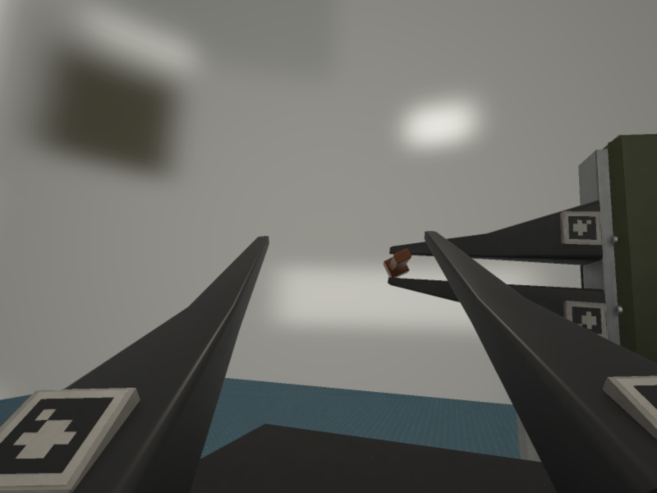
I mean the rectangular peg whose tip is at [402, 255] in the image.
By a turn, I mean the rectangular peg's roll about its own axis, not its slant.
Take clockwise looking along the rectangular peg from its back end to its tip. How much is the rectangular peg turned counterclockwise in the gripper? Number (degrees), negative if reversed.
-29
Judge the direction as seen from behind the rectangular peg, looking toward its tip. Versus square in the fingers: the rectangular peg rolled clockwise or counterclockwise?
Clockwise
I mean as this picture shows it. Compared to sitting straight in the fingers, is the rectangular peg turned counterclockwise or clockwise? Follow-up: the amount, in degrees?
29° counterclockwise
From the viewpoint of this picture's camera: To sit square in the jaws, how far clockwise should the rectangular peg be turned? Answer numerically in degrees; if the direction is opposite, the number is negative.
29
